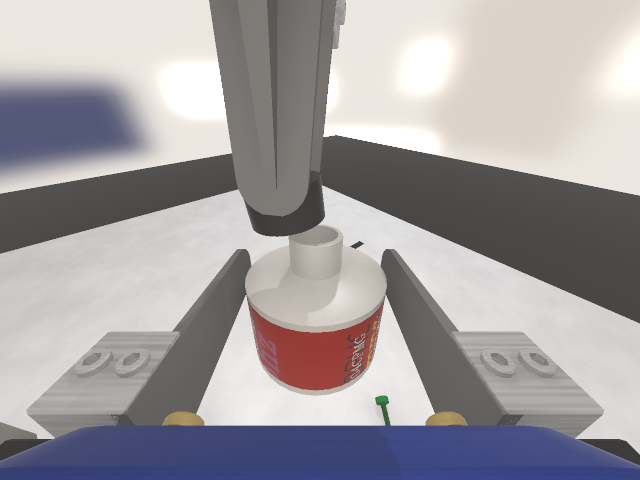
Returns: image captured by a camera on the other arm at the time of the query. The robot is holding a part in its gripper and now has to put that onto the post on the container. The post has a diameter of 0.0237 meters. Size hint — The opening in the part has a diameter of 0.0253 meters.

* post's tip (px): (315, 233)
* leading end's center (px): (289, 219)
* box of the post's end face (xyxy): [289, 224, 342, 245]
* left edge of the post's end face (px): (289, 234)
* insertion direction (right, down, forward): [0.00, 0.90, 0.44]
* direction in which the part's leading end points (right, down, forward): [0.12, 0.86, 0.50]
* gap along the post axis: 8.7 mm
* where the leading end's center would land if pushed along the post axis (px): (290, 238)
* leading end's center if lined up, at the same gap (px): (315, 214)

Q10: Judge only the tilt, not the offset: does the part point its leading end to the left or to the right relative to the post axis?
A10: right

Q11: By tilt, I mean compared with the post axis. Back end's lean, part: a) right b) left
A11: b

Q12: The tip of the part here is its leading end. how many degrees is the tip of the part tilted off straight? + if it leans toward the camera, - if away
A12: -4°

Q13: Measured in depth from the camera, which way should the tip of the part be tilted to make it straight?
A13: Toward the camera

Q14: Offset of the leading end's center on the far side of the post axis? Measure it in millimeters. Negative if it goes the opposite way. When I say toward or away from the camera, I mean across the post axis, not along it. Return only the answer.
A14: -4.3

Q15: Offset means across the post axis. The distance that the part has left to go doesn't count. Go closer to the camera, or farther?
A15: Farther.
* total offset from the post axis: 11.8 mm
